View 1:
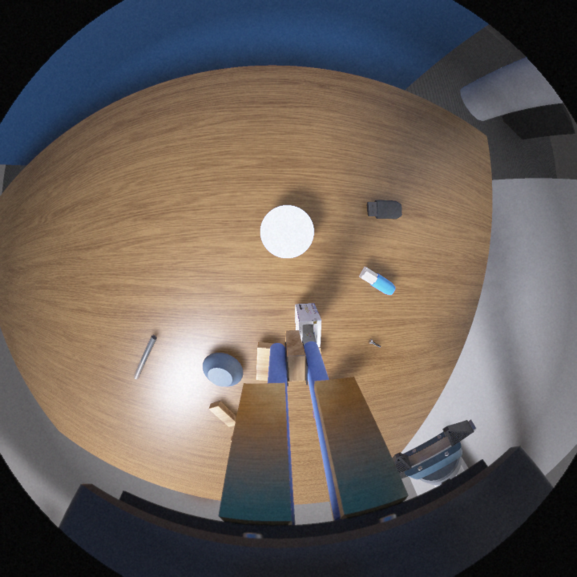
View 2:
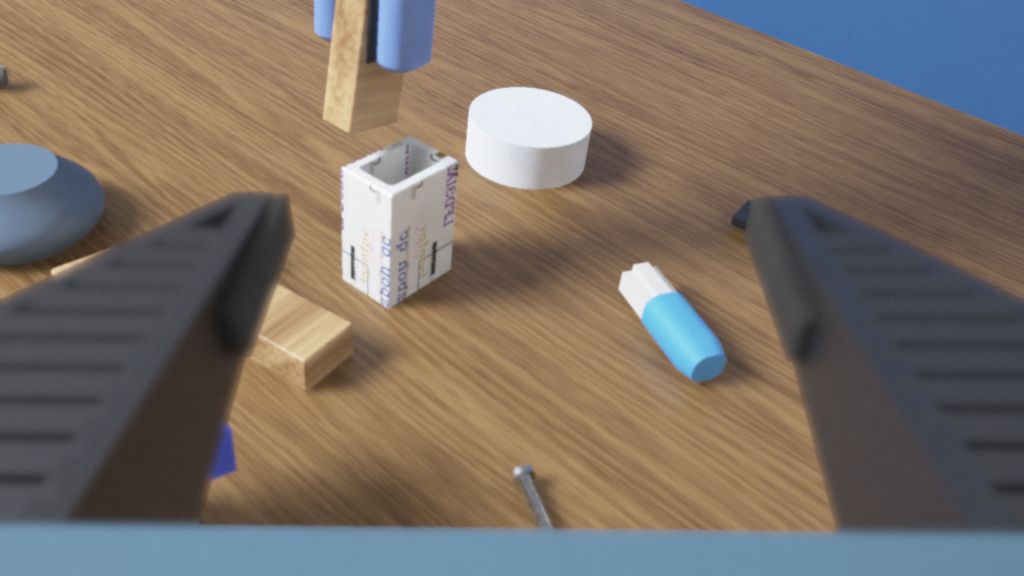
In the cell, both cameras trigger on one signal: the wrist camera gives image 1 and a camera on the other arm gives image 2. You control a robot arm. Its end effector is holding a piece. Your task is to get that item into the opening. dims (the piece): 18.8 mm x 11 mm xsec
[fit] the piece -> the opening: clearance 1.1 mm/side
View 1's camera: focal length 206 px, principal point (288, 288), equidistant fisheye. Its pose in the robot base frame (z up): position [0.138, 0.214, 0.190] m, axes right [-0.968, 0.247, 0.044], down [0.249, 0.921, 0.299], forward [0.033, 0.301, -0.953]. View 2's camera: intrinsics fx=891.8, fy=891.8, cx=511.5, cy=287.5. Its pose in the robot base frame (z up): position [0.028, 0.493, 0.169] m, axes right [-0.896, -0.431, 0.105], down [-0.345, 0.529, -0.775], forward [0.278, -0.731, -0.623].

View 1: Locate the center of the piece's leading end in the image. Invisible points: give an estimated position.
(292, 340)

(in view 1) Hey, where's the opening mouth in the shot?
(310, 334)

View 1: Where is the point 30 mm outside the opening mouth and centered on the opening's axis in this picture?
(315, 355)

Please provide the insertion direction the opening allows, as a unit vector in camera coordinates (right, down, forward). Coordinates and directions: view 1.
[-0.04, -0.30, 0.95]

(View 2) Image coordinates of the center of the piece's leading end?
(360, 122)

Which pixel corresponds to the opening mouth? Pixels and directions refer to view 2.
(401, 163)

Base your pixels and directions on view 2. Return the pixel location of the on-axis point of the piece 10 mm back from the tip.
(364, 88)

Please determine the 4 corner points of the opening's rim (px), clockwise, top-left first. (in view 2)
(356, 167), (410, 142), (444, 160), (391, 187)

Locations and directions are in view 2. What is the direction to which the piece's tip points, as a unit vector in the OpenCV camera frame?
[-0.21, 0.84, 0.50]

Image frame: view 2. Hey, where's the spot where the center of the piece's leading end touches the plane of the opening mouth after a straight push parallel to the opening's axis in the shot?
(360, 143)

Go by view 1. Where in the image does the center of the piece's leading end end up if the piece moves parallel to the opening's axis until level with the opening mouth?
(292, 336)

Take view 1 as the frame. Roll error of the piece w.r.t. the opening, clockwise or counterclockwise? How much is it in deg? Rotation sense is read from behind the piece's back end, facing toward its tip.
0.2 degrees counterclockwise

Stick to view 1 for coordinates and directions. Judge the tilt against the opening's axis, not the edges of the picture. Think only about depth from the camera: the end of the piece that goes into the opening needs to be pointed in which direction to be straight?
Toward the camera

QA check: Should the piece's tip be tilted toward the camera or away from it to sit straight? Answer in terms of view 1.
The tip should be tilted 9.8° toward the camera.

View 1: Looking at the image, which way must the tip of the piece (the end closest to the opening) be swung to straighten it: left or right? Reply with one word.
right

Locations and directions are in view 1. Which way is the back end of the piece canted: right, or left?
It's canted right.

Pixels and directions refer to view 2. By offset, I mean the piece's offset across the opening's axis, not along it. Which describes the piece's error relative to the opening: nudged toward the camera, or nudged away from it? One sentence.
It's nudged away from the camera.
